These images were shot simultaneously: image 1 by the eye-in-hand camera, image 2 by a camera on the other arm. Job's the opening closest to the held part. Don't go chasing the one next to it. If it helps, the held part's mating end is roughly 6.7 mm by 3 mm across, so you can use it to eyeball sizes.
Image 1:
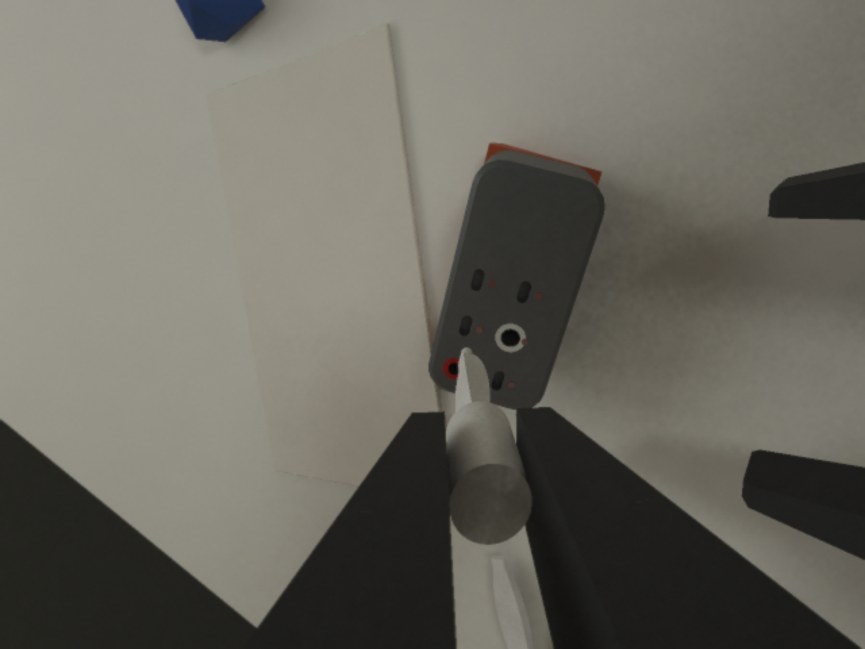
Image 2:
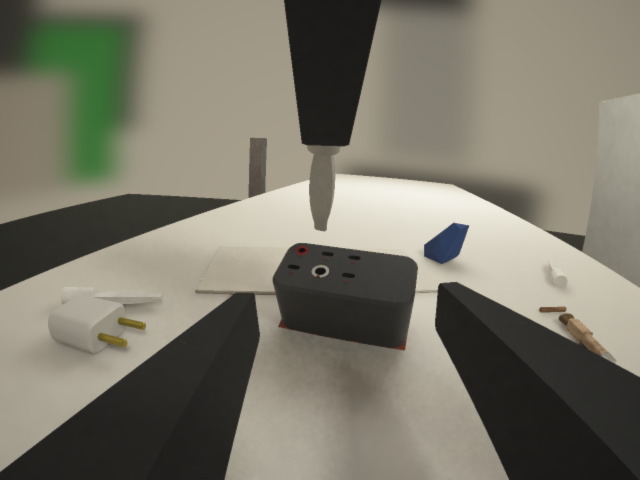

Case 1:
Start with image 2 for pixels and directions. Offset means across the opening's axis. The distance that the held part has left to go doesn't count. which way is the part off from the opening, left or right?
left
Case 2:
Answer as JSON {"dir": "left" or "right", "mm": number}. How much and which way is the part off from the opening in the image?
{"dir": "left", "mm": 3}
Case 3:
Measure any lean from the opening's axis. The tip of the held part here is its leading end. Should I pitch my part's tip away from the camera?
No.
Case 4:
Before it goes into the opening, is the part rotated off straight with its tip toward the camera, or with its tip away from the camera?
It's rotated with its tip away from the camera.
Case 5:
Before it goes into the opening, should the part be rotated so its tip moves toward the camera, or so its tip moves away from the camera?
It should be rotated so its tip moves toward the camera.
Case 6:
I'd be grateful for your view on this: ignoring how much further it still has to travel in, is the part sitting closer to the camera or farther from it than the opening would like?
closer
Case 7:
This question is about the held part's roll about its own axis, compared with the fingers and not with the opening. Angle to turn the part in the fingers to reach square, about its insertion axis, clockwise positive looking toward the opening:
-14.6°
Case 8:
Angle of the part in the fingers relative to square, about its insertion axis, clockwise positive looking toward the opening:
+14.6°
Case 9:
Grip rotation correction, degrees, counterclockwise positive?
+14.6°
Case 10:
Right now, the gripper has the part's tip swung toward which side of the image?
Left
